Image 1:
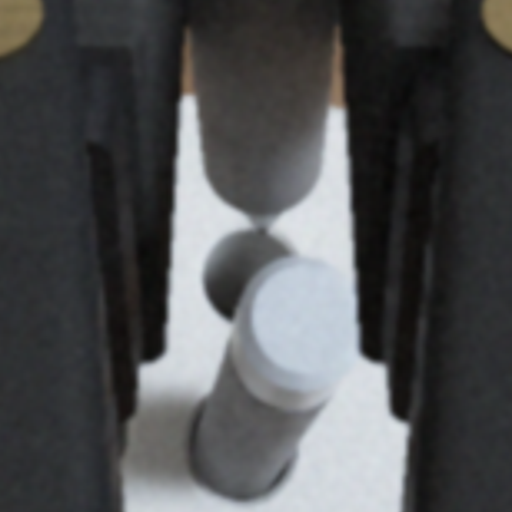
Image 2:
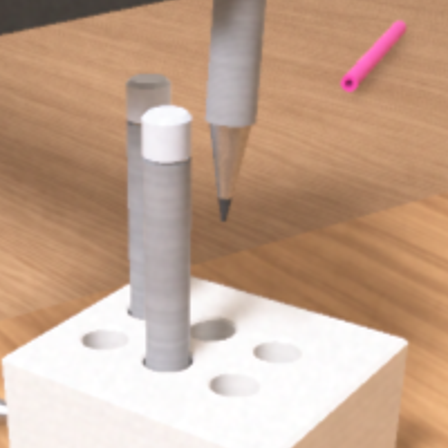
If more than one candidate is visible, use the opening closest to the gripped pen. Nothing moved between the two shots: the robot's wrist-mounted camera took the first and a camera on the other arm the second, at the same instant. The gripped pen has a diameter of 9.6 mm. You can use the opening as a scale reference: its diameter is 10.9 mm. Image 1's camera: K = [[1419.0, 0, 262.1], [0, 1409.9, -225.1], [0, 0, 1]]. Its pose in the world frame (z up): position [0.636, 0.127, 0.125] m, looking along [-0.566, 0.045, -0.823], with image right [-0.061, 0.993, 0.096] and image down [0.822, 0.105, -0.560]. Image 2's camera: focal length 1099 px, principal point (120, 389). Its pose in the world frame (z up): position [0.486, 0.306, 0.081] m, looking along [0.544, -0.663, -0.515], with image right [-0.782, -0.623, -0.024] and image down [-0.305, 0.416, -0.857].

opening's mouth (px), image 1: (250, 275)
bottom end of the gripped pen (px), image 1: (262, 228)
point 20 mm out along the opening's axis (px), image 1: (268, 222)
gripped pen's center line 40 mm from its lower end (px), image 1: (262, 52)
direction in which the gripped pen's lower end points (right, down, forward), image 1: [0.00, 0.56, 0.83]
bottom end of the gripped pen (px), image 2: (223, 221)
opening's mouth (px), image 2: (234, 382)
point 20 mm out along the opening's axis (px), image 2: (237, 296)
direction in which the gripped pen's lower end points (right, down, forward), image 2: [-0.03, 0.90, 0.44]
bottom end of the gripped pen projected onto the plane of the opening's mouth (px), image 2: (219, 372)
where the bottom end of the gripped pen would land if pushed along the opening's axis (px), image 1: (232, 320)
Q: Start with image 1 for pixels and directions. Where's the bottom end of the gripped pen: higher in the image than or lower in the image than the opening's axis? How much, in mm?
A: lower, 4.9 mm
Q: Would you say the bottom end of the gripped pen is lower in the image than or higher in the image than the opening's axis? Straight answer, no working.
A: lower
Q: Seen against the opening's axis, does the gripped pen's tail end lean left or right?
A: left
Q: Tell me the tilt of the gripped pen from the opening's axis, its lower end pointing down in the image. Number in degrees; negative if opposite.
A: 0
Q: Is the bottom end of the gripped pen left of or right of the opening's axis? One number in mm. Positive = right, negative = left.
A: -2.0
